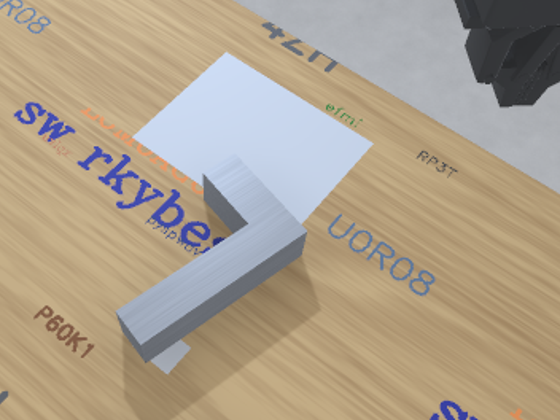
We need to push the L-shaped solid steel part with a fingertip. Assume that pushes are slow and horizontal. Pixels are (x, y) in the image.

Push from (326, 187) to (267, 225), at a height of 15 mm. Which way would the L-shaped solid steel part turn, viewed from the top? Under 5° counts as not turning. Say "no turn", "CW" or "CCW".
no turn
